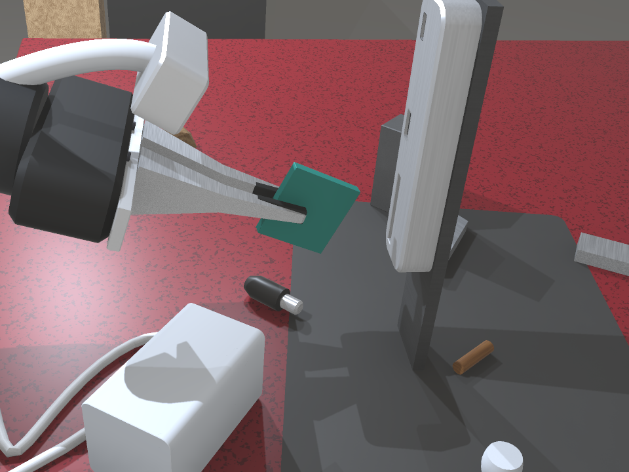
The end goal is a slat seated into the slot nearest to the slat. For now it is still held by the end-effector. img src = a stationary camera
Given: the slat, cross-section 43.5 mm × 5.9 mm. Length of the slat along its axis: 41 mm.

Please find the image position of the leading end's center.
(339, 220)
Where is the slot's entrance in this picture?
(393, 209)
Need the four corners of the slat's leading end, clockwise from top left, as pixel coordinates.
(357, 186), (360, 192), (321, 253), (318, 247)
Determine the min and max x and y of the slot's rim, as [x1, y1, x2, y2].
[387, 172, 400, 244]
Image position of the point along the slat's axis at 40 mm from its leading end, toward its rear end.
(276, 198)
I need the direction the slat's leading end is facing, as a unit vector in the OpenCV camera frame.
[0.84, 0.29, 0.46]
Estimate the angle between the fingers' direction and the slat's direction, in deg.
11°
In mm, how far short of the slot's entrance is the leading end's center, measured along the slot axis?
32.9 mm
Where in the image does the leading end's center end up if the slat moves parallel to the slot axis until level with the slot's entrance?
(396, 220)
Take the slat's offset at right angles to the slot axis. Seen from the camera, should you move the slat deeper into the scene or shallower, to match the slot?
Deeper
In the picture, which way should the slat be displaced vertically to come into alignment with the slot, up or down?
Up
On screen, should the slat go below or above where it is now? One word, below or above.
above
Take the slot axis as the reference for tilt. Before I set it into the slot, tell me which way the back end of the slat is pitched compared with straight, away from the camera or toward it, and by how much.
Toward the camera by 20°
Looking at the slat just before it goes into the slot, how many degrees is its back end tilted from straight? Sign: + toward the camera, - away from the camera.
+20°
